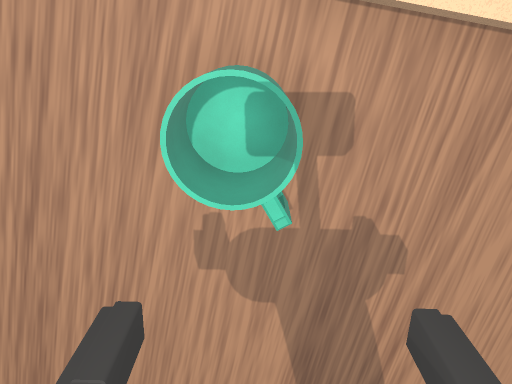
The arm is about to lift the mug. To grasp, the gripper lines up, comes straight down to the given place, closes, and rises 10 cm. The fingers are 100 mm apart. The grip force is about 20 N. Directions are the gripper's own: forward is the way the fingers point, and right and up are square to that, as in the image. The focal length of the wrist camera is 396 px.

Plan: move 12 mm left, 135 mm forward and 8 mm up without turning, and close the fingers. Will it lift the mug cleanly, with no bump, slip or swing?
Yes

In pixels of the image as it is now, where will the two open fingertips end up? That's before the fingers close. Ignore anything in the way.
[177, 185] and [322, 189]

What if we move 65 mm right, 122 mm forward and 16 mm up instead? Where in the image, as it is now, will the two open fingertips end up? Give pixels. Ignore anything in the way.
[291, 183] and [444, 187]

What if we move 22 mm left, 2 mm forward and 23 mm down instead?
[94, 365] and [343, 370]

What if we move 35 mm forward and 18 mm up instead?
[161, 236] and [386, 242]
